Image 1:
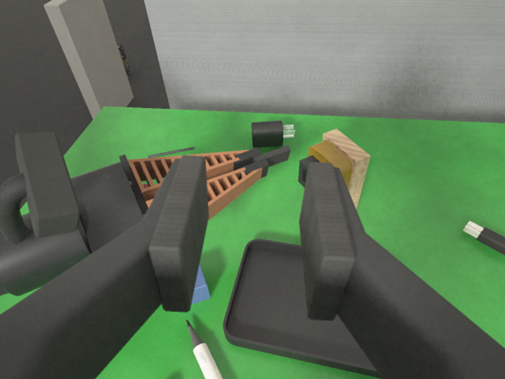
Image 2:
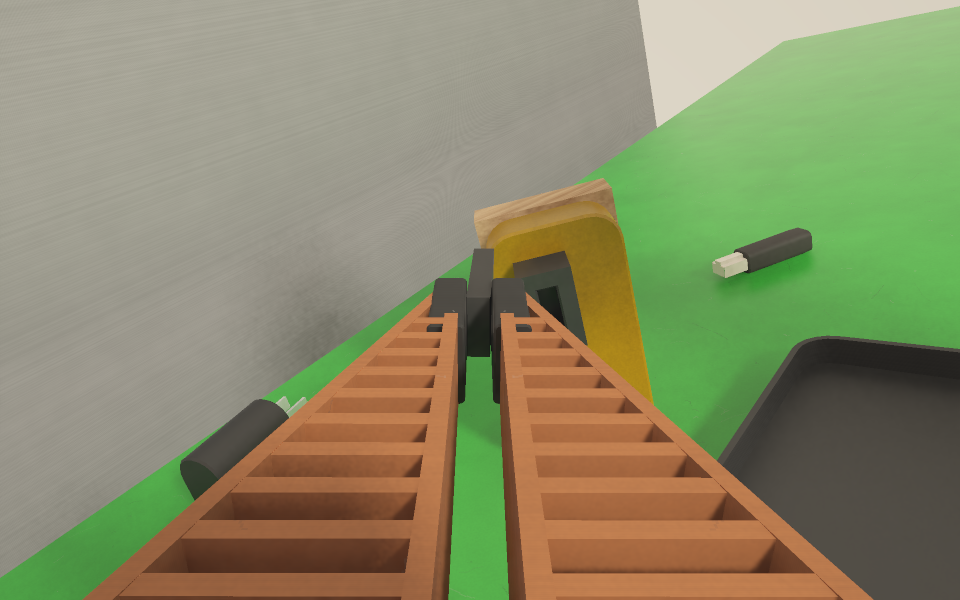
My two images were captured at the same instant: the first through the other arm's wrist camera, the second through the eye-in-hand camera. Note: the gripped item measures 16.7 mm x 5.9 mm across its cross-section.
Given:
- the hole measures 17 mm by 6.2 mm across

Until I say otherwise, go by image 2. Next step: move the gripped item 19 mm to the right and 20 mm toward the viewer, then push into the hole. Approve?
Not yet. That move goes the wrong way. Tilt the gripped item's back end 3° to the right, pivoting on its leading end. Turn it 15° anticlockwise, as seen from its back end. Move the gripped item 19 mm to the right and 20 mm away from the viewer. Then push it straight in.
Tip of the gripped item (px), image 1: (288, 152)
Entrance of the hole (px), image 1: (303, 176)
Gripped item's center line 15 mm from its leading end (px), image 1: (274, 157)
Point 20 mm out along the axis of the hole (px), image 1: (286, 183)
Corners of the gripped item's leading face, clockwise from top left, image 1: (288, 145), (291, 149), (288, 160), (285, 155)
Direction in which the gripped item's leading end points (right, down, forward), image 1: [0.90, -0.34, 0.28]
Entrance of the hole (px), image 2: (552, 313)
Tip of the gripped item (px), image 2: (483, 274)
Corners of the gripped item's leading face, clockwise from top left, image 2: (474, 248), (493, 248), (493, 300), (474, 299)
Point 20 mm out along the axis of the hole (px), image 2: (559, 340)
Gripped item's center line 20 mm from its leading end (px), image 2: (481, 300)
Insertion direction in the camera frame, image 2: [0.00, -0.38, 0.92]
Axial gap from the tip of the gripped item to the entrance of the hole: 8 mm
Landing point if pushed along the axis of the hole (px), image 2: (483, 265)
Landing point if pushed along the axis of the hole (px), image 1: (295, 150)
